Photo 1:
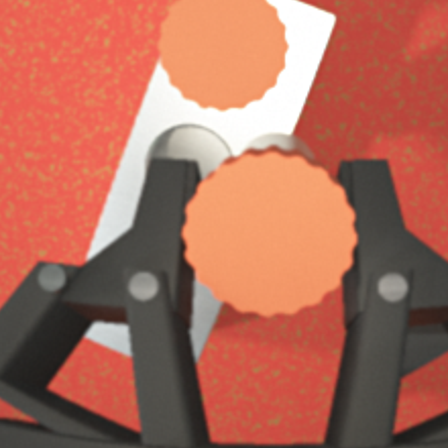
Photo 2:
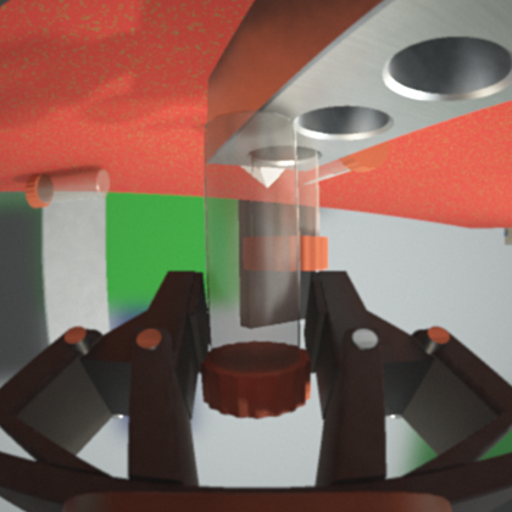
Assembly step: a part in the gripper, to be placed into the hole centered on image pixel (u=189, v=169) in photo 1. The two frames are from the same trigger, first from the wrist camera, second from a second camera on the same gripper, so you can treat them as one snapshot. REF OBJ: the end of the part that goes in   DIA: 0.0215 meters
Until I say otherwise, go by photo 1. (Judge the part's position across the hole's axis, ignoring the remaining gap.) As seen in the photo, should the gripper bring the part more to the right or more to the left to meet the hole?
It should bring it more to the left.
